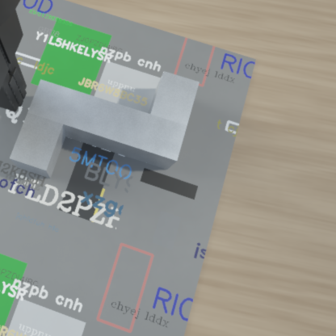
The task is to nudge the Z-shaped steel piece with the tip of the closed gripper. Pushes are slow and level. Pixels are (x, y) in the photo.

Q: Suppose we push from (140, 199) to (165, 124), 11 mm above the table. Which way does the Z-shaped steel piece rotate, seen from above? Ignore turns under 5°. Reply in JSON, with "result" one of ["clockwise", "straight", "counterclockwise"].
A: {"result": "counterclockwise"}
